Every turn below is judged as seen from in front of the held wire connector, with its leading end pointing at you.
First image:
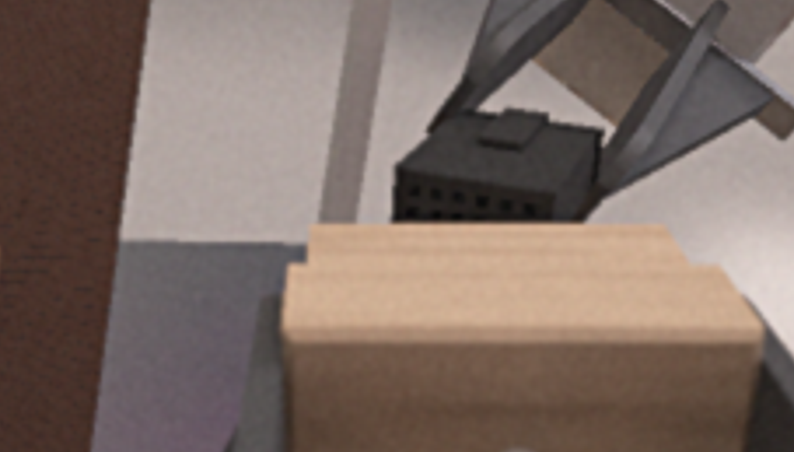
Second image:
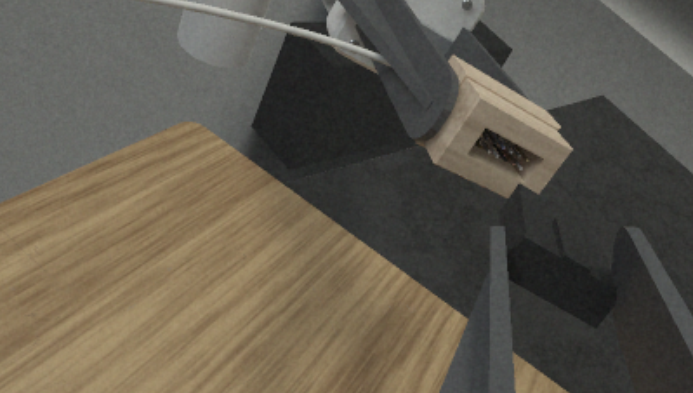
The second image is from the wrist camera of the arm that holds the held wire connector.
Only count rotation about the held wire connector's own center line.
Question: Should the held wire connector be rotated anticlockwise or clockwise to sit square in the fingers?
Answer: Clockwise
